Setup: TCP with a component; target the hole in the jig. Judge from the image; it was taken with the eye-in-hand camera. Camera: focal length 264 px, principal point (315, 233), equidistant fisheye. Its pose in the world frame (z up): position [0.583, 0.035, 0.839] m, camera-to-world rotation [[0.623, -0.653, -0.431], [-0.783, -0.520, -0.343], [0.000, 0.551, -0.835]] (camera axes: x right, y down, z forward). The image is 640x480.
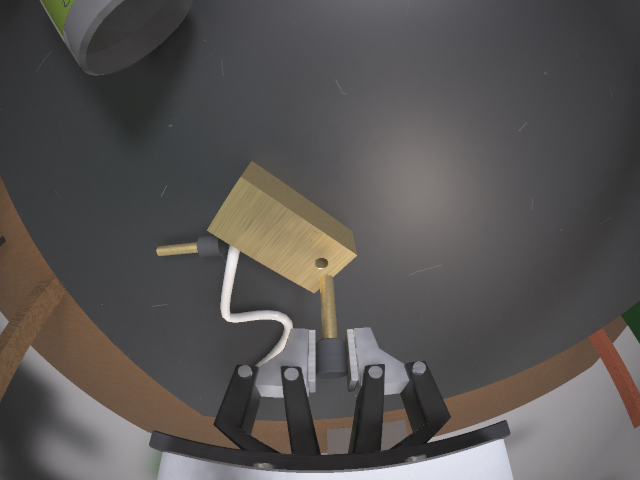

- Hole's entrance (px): (321, 263)
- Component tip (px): (326, 277)
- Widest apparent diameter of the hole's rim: 14 px
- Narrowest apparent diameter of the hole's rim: 10 px
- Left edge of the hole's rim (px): (314, 263)
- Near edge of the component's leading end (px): (326, 274)
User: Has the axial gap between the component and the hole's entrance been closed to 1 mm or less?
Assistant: No
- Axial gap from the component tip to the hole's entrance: 9.9 mm
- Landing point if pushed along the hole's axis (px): (325, 263)
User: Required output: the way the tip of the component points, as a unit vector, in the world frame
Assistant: [0.14, 0.14, -0.98]
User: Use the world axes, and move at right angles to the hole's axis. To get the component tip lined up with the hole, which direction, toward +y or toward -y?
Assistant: +y
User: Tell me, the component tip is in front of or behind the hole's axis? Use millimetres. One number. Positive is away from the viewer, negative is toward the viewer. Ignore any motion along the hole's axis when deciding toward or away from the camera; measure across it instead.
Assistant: 0.2
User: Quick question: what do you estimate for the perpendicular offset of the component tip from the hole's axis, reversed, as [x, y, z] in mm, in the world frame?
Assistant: [-1.2, 1.6, 0.0]
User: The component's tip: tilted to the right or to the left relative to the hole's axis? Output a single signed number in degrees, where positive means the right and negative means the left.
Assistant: -0.8
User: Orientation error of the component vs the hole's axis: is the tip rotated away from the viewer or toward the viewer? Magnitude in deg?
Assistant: Toward, 11.6°
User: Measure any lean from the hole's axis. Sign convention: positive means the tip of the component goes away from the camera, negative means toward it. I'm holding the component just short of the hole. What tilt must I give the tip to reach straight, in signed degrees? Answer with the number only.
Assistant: 11.6
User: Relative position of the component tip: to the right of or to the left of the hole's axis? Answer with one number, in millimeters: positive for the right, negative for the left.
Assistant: 2.0
